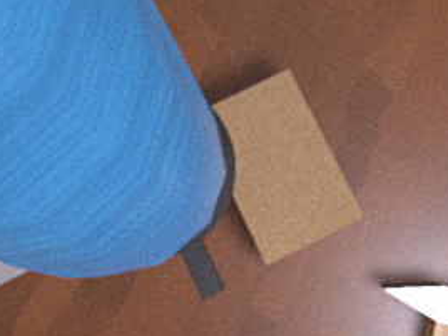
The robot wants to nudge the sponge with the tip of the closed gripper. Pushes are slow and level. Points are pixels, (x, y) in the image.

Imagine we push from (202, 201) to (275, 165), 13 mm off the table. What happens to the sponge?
It slides along with almost no turn.
